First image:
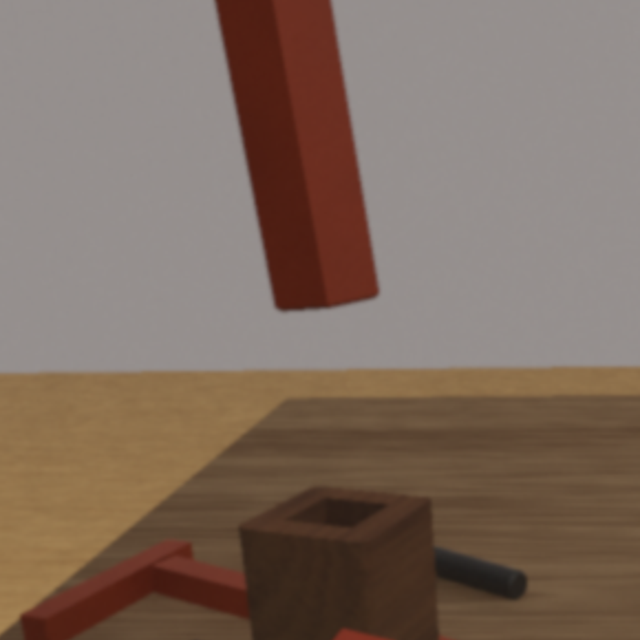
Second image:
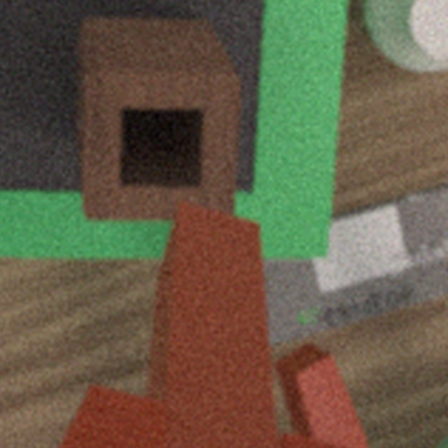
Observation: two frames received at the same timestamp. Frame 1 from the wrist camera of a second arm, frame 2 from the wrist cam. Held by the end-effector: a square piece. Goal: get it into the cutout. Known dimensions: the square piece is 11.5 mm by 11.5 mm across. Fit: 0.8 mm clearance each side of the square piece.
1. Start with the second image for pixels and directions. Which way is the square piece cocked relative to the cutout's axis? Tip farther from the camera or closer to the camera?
Farther
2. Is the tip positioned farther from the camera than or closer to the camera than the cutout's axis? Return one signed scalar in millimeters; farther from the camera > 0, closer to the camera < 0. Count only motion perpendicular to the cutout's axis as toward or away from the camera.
+4.5
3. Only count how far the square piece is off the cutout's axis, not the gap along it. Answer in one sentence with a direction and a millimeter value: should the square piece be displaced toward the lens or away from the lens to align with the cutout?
It should be displaced 4.5 mm toward the lens.
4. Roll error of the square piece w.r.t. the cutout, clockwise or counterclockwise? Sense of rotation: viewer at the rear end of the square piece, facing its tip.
Clockwise
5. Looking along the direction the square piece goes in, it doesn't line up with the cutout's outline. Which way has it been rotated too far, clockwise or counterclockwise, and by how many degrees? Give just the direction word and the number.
clockwise 12.8
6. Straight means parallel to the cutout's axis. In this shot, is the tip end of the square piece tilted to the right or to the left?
It's tilted to the right.
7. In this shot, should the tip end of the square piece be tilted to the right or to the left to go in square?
It should be tilted to the left.
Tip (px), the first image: (328, 305)
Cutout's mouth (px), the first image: (337, 512)
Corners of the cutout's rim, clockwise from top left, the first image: (283, 520), (324, 497), (390, 504), (352, 528)
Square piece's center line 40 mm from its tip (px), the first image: (277, 23)
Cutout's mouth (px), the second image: (161, 148)
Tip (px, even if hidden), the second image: (208, 248)
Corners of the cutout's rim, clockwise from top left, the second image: (121, 107), (204, 108), (200, 187), (119, 187)
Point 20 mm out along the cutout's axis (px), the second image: (172, 188)
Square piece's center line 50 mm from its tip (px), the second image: (206, 413)
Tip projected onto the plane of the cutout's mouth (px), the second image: (184, 169)
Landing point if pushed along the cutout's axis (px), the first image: (346, 520)
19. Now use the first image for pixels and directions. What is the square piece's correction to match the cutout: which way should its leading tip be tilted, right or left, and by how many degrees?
Left, 5.5 degrees
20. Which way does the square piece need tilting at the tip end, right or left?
Left
